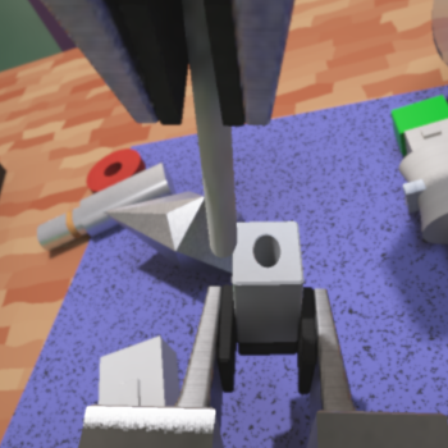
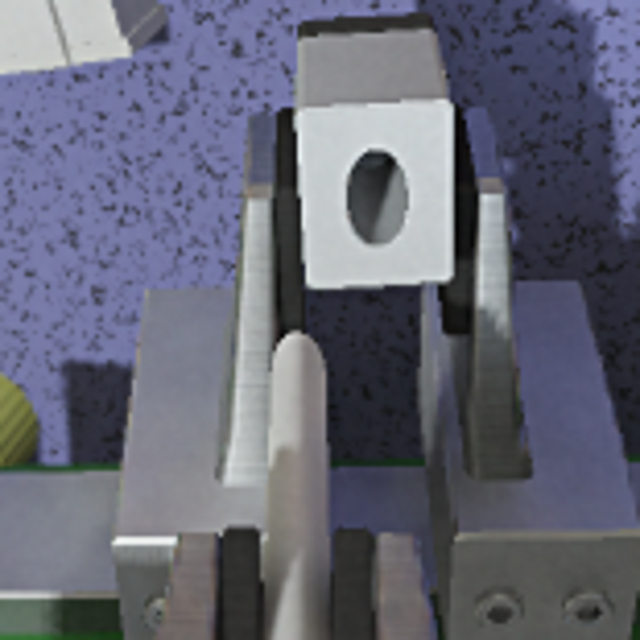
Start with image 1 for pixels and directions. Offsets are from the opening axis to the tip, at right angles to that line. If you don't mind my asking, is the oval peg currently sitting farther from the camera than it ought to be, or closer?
closer
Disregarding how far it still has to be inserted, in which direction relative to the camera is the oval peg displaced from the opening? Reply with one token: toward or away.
toward
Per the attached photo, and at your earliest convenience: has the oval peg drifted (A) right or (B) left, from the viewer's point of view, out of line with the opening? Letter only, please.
B
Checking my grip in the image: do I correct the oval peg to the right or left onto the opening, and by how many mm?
Right, 7.0 mm
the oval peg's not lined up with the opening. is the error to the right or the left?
to the left
